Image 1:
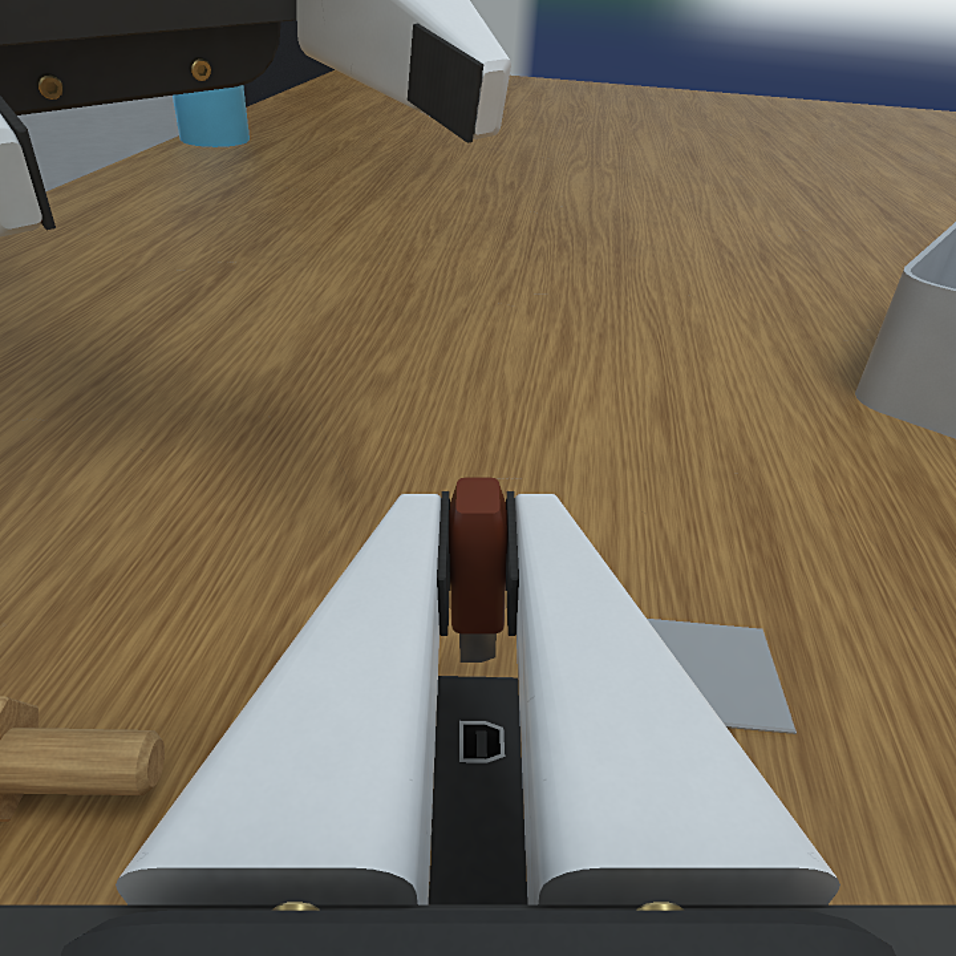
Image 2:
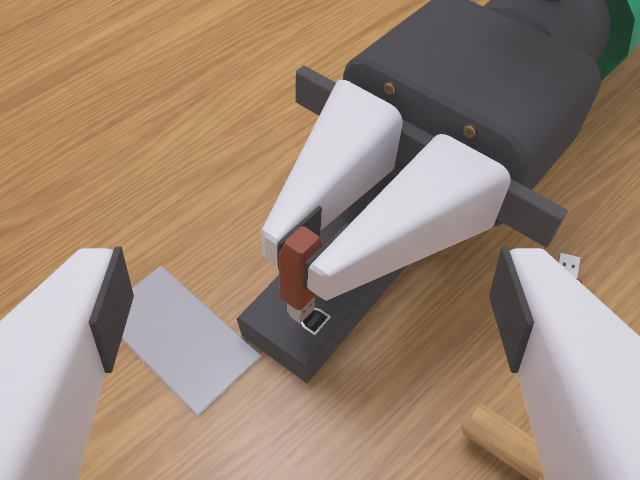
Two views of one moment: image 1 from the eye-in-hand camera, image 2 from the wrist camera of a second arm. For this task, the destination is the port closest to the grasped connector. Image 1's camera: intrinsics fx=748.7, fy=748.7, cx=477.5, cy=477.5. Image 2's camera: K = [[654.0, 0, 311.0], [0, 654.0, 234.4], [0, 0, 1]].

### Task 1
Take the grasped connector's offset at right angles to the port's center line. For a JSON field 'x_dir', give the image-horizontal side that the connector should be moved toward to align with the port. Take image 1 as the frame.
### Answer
right
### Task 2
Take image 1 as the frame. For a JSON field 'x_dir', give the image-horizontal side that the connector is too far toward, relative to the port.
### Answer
left
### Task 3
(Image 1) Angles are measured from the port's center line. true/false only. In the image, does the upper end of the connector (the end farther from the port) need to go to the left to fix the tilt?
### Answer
false
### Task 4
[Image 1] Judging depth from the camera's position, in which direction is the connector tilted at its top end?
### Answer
Toward the camera's position
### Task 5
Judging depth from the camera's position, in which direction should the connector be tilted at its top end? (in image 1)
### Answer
Away from the camera's position
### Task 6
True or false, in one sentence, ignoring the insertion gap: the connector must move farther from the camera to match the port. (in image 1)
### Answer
False, it must not move farther from the camera.
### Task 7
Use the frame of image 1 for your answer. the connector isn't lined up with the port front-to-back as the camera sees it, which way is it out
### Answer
back, away from the camera
